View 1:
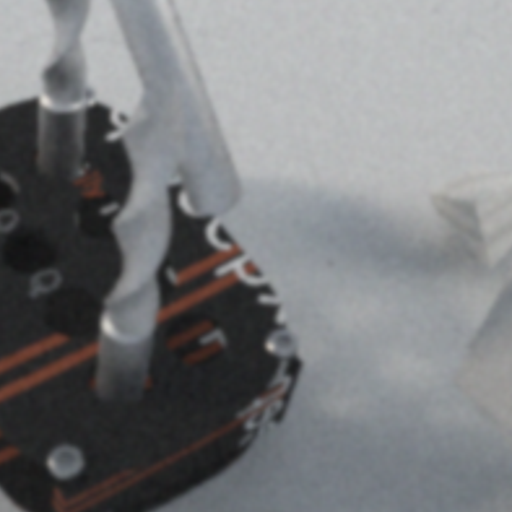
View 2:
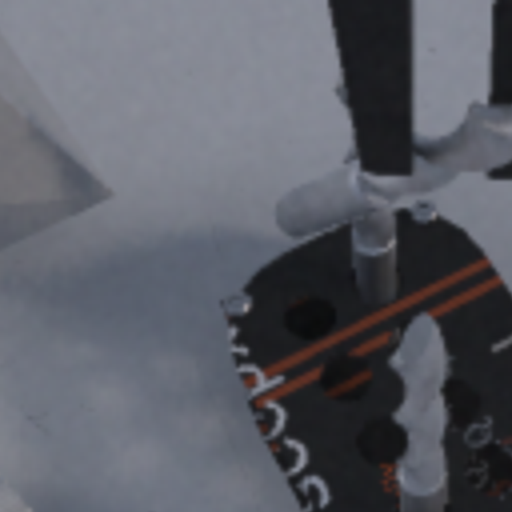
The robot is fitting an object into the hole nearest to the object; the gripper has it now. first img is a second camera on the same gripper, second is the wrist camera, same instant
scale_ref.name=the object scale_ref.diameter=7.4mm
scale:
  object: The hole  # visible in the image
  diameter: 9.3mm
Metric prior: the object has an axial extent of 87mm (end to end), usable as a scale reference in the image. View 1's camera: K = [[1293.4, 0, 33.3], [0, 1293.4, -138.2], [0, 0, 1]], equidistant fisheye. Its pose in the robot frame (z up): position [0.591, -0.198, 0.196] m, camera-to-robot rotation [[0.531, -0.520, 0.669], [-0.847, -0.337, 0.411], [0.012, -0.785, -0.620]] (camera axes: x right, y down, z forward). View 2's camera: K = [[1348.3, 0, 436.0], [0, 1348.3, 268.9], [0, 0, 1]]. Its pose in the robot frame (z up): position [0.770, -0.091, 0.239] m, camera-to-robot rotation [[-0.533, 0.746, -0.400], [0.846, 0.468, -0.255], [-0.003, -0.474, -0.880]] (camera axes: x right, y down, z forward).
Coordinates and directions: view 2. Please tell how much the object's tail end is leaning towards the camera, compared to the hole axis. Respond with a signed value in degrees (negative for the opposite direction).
27.4

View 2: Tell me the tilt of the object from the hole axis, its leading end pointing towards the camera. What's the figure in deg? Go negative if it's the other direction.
-27.4

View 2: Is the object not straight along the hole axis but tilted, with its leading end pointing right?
no

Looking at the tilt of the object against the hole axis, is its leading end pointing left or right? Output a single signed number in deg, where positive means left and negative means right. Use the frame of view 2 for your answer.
16.4
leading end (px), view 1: (218, 202)
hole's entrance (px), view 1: (196, 337)
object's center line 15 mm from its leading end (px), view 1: (182, 108)
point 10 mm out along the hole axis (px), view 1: (204, 303)
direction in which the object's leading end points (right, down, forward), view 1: [0.36, 0.90, 0.24]
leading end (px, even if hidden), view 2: (296, 214)
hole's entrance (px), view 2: (309, 315)
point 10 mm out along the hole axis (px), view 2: (304, 289)
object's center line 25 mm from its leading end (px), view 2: (345, 193)
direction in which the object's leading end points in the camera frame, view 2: [-0.37, 0.08, 0.93]
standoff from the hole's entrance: 0.035 m
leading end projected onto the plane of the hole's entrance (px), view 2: (315, 315)
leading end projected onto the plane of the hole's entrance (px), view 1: (190, 338)
